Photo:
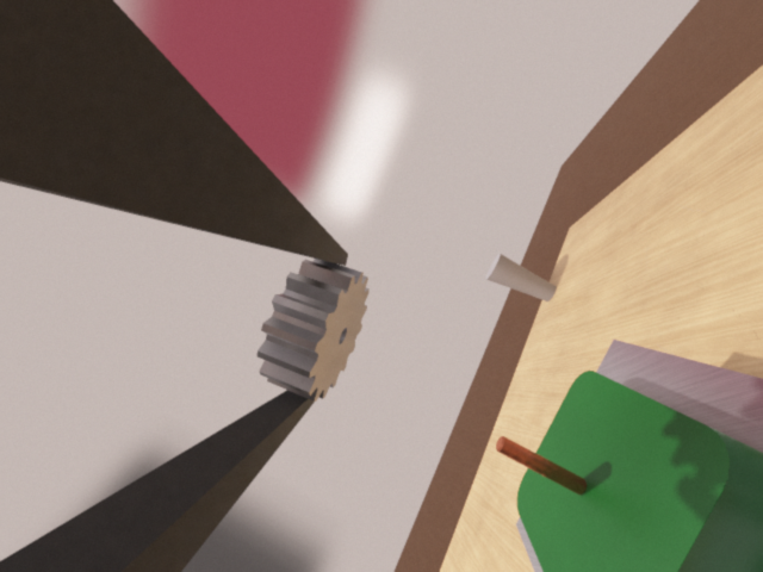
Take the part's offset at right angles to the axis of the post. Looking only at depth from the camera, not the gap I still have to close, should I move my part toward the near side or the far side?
Toward the far side.
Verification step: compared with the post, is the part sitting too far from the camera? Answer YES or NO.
NO
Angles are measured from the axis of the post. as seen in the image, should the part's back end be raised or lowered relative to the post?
it should be raised.
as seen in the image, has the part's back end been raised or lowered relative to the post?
it's been lowered.
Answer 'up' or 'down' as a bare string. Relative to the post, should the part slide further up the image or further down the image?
down
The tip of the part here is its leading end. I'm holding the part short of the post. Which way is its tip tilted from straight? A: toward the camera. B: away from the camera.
A
